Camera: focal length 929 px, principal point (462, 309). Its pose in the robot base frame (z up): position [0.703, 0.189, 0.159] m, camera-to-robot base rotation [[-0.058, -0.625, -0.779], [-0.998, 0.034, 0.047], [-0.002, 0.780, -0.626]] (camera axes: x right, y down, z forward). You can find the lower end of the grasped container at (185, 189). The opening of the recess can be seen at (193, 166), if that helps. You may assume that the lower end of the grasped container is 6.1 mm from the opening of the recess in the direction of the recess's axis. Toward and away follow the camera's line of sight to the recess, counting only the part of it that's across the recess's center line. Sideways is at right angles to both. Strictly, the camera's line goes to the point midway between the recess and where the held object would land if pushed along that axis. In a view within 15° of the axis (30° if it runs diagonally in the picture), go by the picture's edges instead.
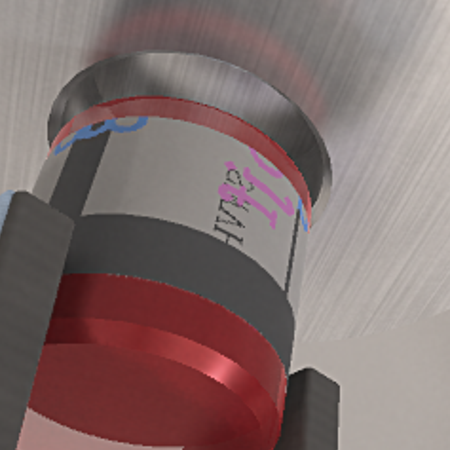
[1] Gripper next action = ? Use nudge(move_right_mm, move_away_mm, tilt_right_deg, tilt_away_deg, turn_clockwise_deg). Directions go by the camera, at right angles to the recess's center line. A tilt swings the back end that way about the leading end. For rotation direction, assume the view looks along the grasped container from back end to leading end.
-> nudge(0.3, 0.8, 0, 0, 0)

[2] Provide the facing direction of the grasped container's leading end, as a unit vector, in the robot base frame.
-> [0.00, 0.00, -1.00]

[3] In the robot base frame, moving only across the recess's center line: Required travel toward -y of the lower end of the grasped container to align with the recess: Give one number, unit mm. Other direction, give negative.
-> -0.1

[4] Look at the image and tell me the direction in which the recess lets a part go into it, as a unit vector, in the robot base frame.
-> [0.00, 0.00, -1.00]
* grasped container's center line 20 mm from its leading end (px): (158, 289)
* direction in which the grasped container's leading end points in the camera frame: [0.00, -0.78, 0.63]
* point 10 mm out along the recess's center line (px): (181, 211)
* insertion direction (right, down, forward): [0.00, -0.78, 0.63]
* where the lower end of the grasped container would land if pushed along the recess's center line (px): (192, 162)
